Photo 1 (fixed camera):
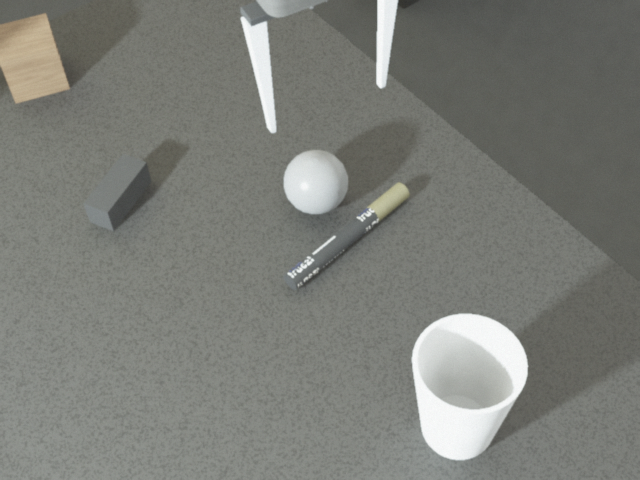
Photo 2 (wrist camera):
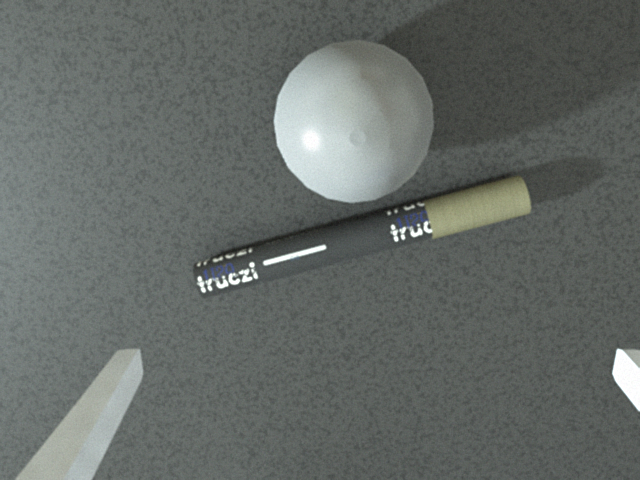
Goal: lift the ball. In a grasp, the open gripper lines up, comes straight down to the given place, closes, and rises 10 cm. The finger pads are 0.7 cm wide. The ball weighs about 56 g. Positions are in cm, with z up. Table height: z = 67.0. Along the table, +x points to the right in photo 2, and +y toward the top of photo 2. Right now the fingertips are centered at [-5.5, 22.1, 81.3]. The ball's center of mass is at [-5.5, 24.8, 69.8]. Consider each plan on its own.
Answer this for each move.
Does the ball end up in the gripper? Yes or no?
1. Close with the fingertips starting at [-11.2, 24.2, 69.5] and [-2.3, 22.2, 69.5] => No
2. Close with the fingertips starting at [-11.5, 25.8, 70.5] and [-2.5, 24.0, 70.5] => Yes
